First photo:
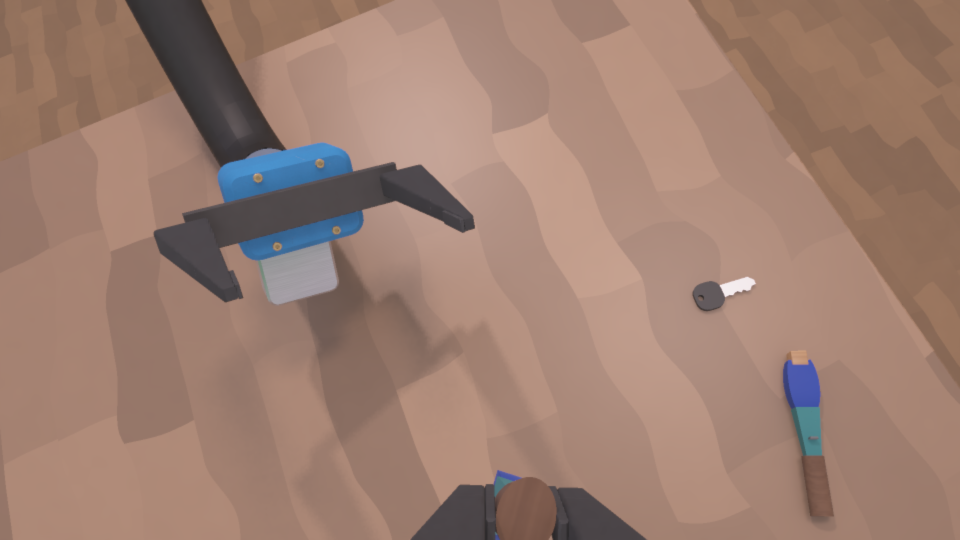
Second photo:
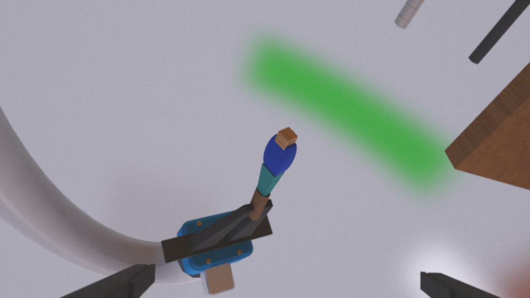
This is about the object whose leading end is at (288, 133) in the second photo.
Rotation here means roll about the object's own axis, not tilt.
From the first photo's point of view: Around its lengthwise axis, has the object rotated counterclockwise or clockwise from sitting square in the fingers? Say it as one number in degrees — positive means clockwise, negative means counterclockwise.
16
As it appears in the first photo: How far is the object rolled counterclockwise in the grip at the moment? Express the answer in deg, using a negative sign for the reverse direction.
-16
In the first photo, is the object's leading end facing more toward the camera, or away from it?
away
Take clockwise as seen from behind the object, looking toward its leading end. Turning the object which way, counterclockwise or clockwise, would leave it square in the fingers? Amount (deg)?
counterclockwise, 16°
